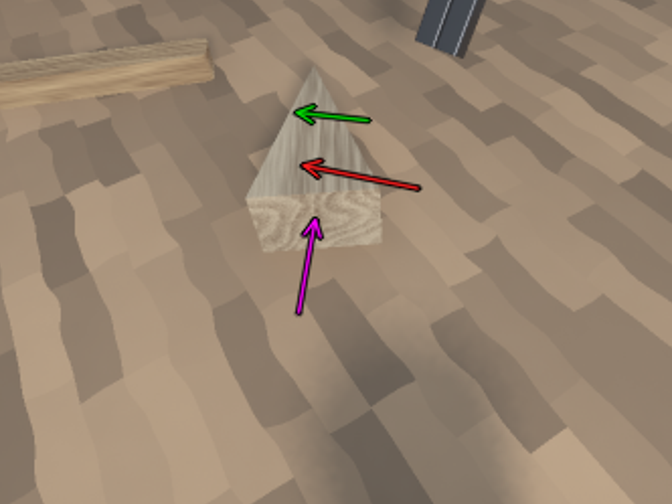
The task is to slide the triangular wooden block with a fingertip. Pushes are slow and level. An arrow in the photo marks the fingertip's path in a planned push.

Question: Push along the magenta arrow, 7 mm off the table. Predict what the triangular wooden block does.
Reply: It slides along with almost no turn.
